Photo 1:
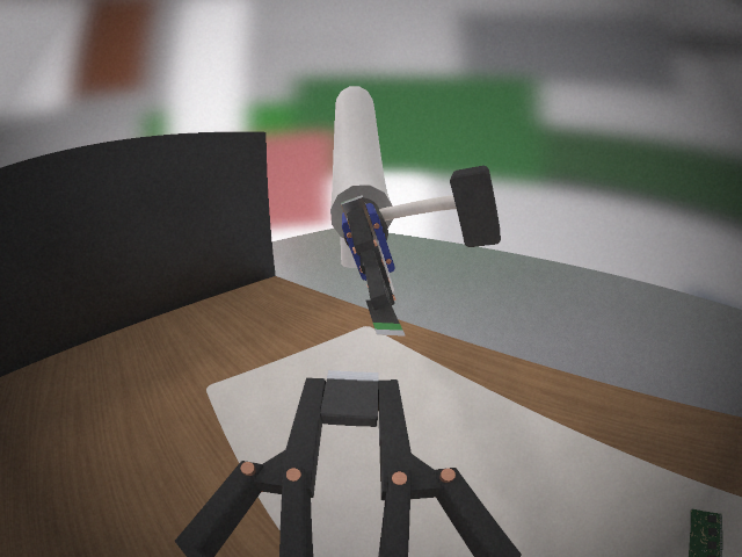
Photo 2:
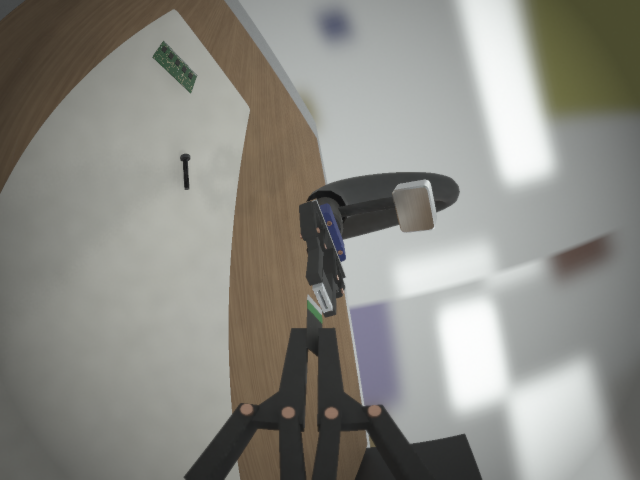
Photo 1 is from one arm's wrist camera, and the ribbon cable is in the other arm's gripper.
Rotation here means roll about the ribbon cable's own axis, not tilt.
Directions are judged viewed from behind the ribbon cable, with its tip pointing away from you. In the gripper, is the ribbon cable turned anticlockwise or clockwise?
anticlockwise
